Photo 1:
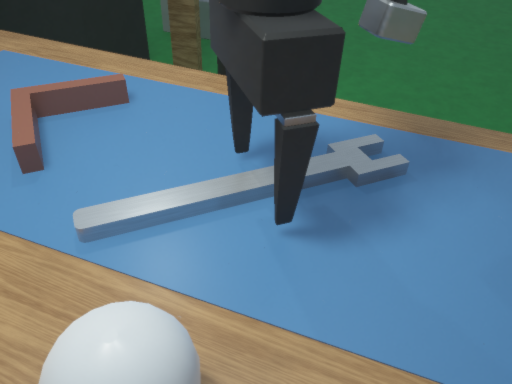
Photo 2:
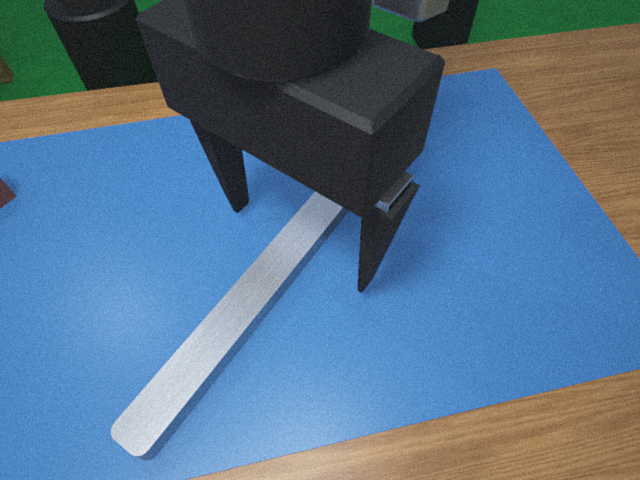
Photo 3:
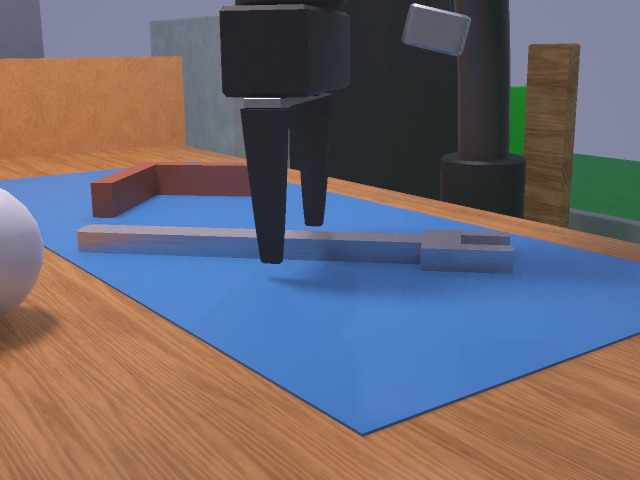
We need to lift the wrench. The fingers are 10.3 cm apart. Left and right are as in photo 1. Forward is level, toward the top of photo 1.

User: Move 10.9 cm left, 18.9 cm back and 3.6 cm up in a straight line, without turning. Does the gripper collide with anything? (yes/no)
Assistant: yes
